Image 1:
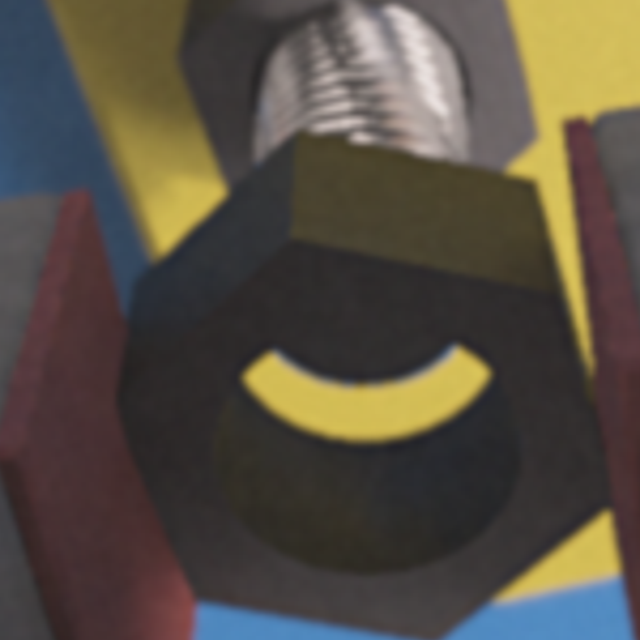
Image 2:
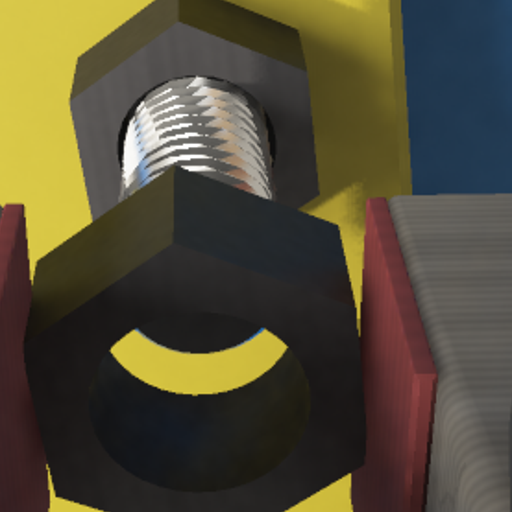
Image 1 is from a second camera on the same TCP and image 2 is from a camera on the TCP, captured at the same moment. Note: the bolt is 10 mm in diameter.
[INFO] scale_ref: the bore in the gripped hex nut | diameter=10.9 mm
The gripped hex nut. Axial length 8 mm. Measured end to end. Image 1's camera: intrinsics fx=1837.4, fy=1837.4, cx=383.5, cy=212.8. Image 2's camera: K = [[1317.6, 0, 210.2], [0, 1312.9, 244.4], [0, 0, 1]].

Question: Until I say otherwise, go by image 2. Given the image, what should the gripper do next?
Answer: It's lined up and straight, so push it straight on.
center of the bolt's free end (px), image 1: [363, 295]
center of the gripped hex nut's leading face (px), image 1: [366, 325]
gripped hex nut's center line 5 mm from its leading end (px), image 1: [367, 398]
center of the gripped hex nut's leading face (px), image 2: [198, 313]
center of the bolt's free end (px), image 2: [199, 286]
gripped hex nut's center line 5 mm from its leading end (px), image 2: [199, 365]
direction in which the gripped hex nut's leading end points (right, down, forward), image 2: [-0.02, -0.49, 0.87]
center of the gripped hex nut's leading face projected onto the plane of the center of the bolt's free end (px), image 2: [197, 289]
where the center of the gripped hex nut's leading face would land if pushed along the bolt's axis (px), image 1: [365, 291]
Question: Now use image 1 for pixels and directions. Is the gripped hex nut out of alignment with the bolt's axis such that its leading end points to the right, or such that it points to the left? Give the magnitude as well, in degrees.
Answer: 0.0°
